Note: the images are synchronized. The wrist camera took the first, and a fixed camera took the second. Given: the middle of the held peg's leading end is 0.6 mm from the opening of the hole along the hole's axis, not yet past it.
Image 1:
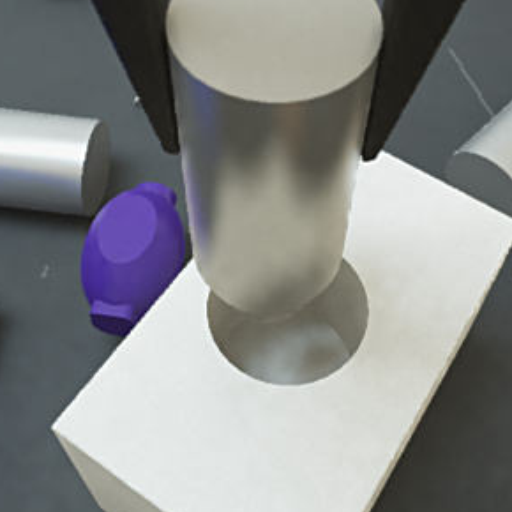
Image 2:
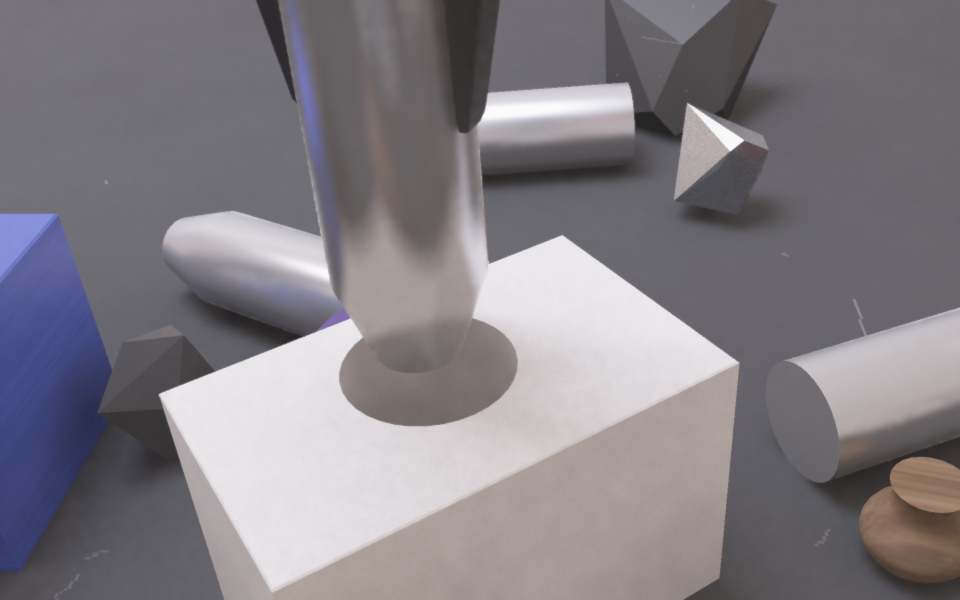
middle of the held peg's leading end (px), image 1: (266, 284)
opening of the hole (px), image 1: (287, 306)
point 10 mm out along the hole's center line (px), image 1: (289, 285)
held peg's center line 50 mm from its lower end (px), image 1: (270, 149)
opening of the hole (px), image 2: (428, 366)
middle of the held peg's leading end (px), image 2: (418, 344)
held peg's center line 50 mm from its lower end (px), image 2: (389, 121)
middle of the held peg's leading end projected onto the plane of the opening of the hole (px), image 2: (419, 346)
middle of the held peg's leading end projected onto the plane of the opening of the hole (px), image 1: (266, 286)

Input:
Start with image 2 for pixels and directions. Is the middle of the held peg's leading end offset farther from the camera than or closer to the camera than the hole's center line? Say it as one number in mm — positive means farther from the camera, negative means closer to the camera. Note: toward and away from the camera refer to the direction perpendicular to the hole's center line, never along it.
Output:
7

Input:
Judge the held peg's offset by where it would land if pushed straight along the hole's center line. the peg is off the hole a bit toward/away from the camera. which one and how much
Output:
away, 7 mm
